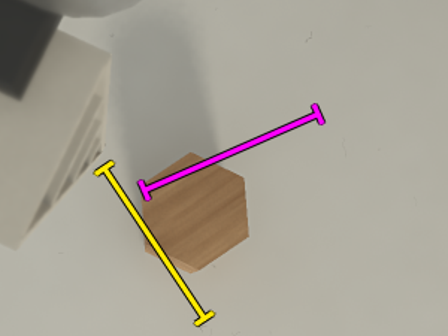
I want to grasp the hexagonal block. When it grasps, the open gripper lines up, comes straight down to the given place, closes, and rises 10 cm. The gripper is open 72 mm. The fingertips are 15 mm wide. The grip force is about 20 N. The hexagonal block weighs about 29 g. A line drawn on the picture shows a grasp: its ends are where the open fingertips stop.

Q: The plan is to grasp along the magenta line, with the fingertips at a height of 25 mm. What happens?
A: A finger hits the hexagonal block on the way in.
